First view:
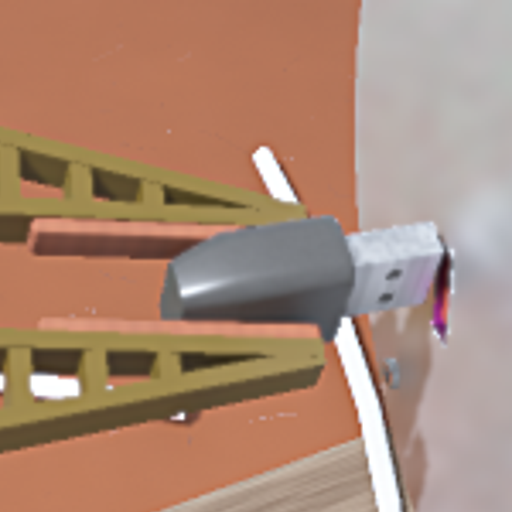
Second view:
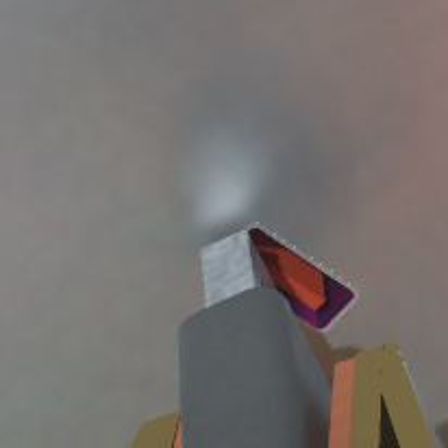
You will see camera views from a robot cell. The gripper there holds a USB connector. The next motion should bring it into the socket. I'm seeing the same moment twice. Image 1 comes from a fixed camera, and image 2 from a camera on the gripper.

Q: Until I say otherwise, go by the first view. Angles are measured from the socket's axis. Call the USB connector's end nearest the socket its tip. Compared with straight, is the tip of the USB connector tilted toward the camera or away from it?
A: The tip is tilted 2° away from the camera.

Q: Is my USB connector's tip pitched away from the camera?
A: Yes.

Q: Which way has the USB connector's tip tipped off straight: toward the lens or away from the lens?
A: Away from the lens, by 2°.

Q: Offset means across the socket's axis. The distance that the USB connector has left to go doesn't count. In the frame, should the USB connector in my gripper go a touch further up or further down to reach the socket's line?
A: down

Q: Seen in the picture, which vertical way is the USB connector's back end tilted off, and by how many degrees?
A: Down, 3°

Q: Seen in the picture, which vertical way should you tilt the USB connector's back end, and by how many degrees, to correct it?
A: Up, 3°

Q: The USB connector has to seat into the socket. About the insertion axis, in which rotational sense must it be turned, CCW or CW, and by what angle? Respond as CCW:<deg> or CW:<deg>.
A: CCW:27
